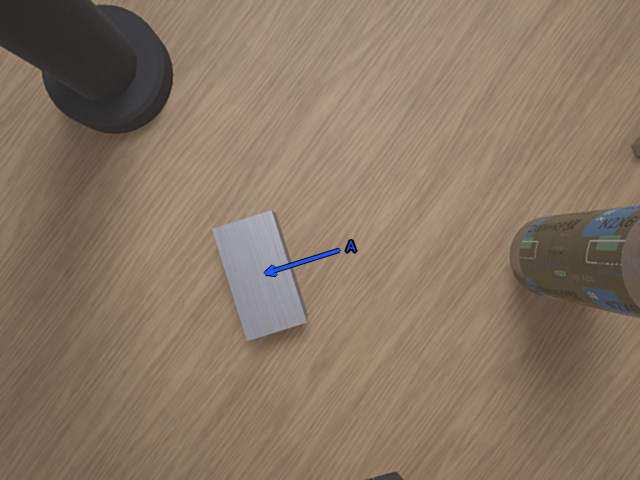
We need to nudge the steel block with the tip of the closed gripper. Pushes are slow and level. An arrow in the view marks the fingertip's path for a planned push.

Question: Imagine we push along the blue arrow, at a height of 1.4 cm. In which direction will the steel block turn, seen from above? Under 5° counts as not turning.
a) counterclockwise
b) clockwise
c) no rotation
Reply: c
